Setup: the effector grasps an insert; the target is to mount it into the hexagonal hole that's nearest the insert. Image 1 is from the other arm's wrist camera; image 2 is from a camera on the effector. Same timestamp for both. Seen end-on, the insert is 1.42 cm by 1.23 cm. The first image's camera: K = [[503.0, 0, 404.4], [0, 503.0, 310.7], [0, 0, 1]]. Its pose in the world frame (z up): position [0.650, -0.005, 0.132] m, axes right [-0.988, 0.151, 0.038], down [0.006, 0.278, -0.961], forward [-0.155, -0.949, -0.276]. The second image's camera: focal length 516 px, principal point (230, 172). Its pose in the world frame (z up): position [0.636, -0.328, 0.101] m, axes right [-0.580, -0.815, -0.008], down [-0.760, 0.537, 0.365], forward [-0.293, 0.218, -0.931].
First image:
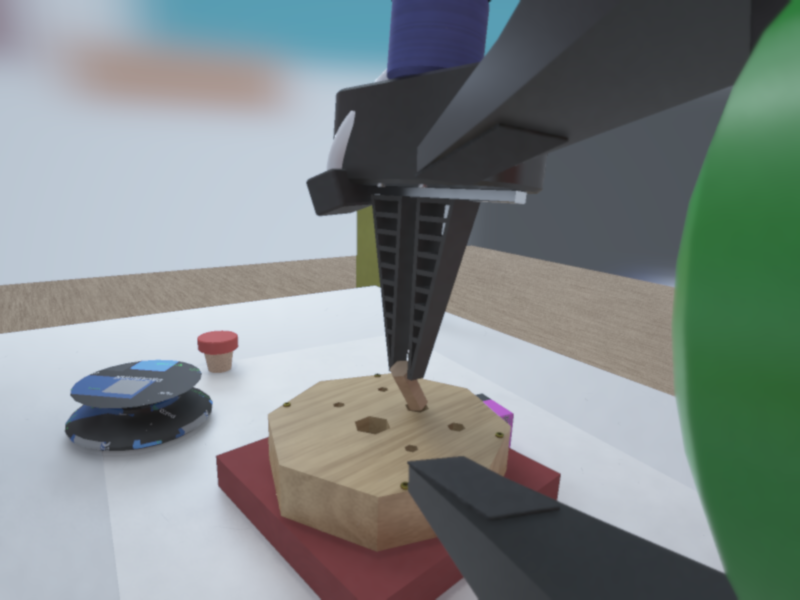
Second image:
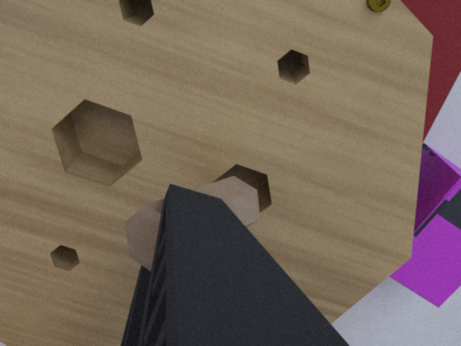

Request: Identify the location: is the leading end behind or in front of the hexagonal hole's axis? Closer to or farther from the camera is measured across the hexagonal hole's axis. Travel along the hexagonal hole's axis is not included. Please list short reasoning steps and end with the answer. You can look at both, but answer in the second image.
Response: The second image: leading end at (236, 204), hexagonal hole at (241, 193)
The first image: leading end at (417, 402), hexagonal hole at (417, 406)
Let g be the gap along the axis, d the offset away from the second image's camera, and s the offset to the right in the second image
s ≈ -1.3 mm
In the second image it looks 2.5 mm out along the axis: 0.4 g + 0.92 d + 0.01 s = 2.5
In the first image it looks 2.7 mm out along the axis: 0.89 g - 0.17 d + 0.41 s = 2.7
Solving: g = 3.8 mm, d = 1.1 mm
Answer: Behind

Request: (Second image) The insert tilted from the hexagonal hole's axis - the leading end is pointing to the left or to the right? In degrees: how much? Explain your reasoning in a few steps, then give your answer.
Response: Leading end at (236, 204)
30 mm back along its center line: (162, 235)
If it were straight, that would be at (237, 269)
The difference has a component of 75.1 px to the left
At about 5.08 px/mm, that's 75.1 / 5.08 = 14.8 mm
Its rear end leans asin(14.8 / 30) = 30° that way, so its leading end points to the right
Answer: 30° right

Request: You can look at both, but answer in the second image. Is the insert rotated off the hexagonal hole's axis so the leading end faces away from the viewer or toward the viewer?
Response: Away
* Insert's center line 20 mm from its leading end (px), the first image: (407, 382)
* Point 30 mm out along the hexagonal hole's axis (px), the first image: (419, 364)
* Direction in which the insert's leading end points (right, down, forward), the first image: [0.34, 0.73, 0.59]
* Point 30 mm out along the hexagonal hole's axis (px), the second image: (243, 254)
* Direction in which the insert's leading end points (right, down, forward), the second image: [0.50, -0.16, 0.85]
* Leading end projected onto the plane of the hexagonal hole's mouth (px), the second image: (236, 197)
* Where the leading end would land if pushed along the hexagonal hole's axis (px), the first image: (417, 408)
